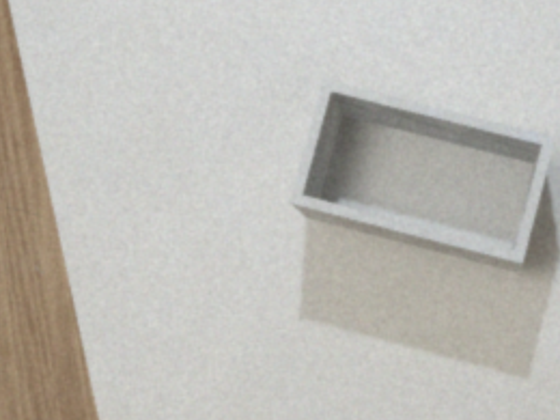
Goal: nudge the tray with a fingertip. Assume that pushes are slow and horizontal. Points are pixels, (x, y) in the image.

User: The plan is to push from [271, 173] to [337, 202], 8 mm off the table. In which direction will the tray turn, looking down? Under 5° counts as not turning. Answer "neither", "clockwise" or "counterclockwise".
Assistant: counterclockwise
